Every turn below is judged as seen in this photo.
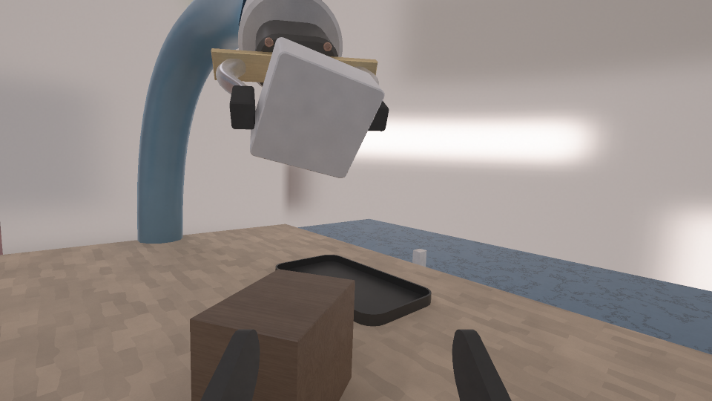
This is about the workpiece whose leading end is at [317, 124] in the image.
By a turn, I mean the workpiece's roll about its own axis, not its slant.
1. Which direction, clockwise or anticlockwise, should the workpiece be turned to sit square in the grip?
Anticlockwise
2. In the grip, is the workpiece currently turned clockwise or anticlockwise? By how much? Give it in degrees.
Clockwise, 18°
